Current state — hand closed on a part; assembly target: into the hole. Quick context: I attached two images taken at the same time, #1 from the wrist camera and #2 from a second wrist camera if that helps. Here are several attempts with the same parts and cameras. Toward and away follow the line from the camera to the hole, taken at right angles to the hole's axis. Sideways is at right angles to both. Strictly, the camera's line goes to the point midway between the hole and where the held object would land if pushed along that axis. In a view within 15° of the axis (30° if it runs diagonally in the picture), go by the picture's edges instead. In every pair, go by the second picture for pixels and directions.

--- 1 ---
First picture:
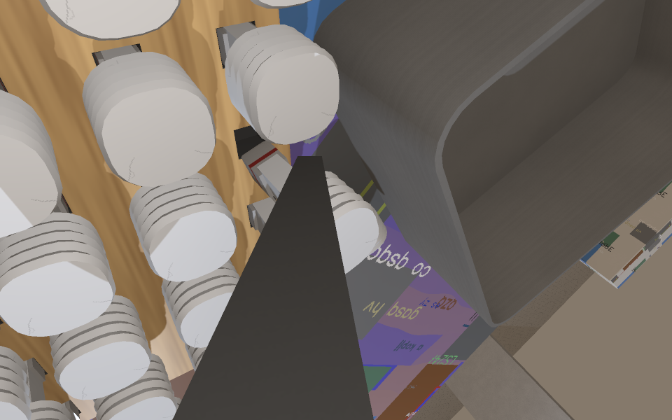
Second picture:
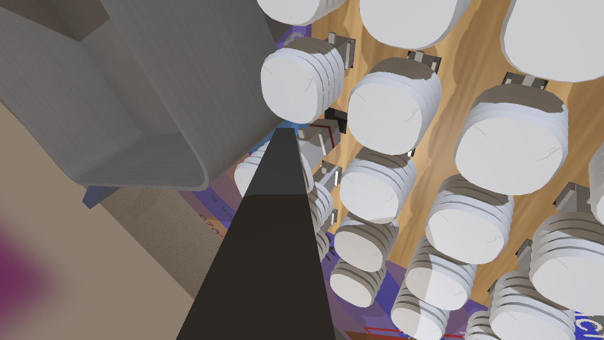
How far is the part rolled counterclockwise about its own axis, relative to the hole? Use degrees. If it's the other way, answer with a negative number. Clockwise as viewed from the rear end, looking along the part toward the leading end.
16
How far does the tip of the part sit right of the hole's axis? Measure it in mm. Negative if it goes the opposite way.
1
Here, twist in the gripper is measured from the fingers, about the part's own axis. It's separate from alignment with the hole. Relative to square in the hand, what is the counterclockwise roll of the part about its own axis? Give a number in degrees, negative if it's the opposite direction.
16
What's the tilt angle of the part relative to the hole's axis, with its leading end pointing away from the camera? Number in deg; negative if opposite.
-3
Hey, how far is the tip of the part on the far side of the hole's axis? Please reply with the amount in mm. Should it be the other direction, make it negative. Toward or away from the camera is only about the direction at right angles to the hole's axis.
-2
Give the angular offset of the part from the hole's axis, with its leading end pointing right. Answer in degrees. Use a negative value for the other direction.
3
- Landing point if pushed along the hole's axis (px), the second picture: [339, 118]

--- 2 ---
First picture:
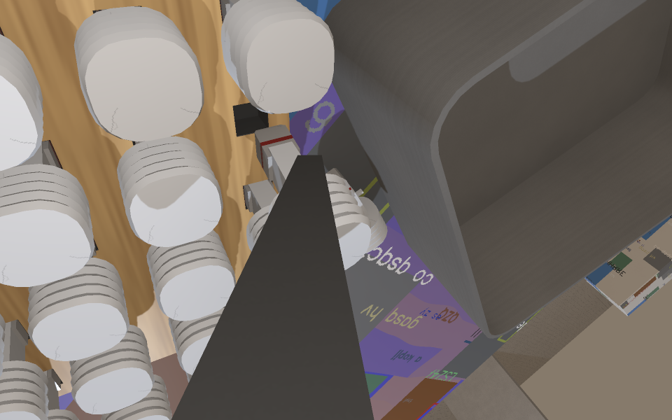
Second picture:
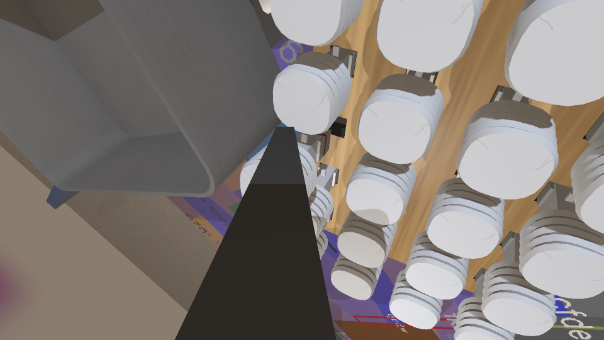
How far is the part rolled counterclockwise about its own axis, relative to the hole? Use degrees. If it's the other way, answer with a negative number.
2
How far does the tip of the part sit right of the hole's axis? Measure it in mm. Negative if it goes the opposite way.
-2
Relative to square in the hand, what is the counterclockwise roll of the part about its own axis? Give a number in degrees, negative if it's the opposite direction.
0
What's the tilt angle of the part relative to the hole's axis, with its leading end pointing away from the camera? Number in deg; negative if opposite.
8
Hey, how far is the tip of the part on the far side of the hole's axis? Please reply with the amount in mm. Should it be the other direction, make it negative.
0
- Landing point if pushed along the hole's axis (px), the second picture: [331, 122]

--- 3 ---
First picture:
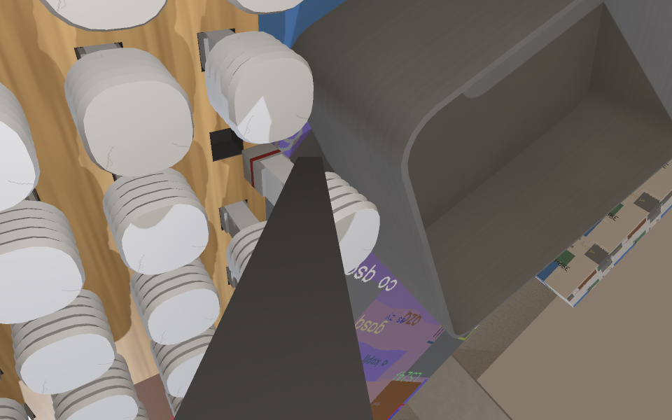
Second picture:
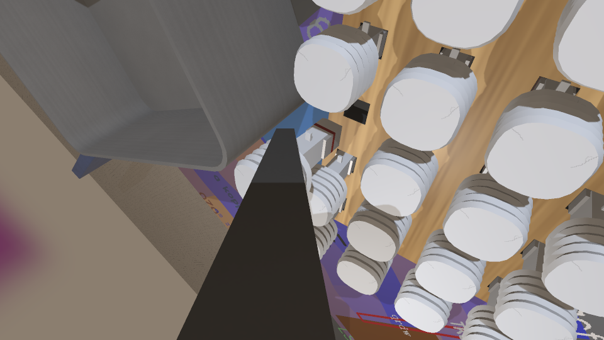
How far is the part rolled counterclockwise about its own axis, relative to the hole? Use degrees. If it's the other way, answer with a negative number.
1
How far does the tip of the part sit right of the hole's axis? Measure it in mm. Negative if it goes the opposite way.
-1
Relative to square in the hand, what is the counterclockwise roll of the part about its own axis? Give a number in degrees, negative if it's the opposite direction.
-4
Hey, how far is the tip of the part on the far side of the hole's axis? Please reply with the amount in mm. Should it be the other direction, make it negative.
4
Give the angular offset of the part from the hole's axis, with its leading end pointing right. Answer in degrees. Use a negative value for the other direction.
4
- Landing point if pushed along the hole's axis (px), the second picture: [349, 113]

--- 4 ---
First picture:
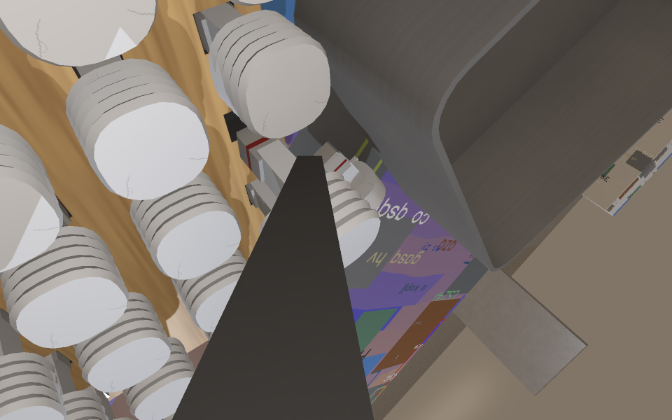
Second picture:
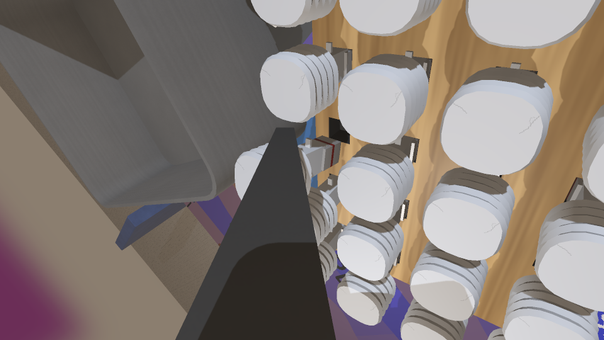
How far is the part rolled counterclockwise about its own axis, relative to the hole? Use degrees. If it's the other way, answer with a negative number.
-1
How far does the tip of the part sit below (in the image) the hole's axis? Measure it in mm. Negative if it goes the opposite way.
4
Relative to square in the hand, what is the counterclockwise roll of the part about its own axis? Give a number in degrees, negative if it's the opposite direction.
6
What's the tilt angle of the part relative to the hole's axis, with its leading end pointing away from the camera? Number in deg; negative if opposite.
5
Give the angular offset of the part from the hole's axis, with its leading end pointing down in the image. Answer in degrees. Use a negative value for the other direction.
9
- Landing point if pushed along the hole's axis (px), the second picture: [344, 137]

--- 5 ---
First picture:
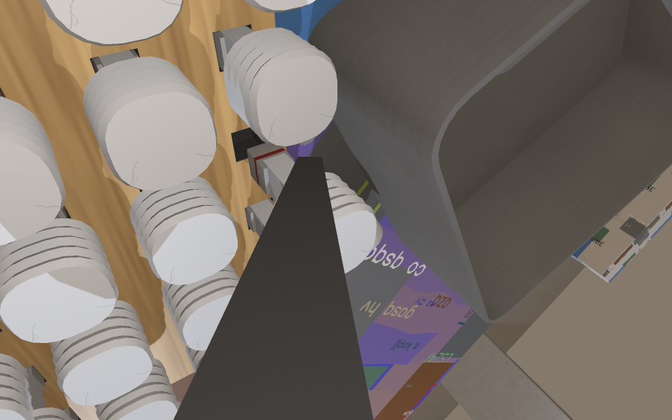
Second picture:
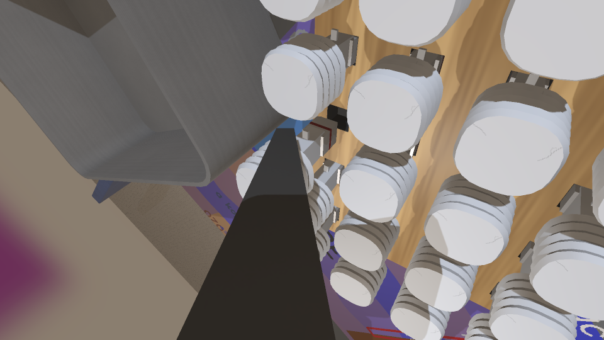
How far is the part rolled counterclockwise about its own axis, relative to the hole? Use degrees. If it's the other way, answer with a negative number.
0
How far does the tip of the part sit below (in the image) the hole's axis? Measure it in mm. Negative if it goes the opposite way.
0
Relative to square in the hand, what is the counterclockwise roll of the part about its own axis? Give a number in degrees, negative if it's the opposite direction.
0
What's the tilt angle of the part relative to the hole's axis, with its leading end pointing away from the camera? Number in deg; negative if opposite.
0
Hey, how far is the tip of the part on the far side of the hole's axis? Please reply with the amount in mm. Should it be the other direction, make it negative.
0
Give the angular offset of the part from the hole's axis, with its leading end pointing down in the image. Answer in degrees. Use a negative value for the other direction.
0
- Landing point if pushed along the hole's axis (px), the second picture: [338, 118]

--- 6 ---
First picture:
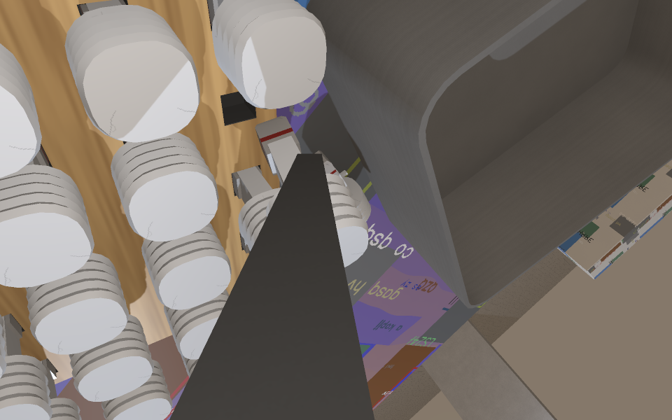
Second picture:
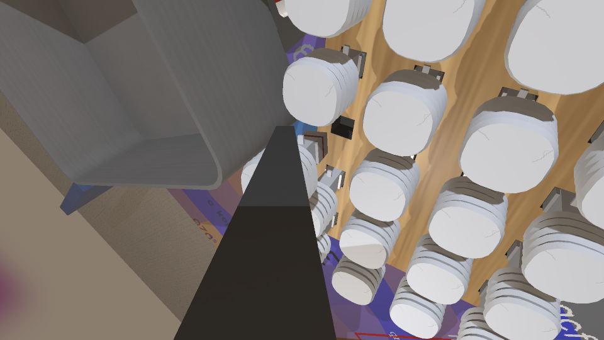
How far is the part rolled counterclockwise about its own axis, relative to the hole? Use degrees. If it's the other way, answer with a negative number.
12
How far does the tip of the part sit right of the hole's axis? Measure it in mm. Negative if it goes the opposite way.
-4
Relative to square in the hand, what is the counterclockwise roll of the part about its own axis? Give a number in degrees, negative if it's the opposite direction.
10
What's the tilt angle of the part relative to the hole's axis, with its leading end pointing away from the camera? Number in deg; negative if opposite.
11
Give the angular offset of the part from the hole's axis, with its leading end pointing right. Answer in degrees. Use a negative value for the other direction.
-1
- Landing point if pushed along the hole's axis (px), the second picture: [334, 124]
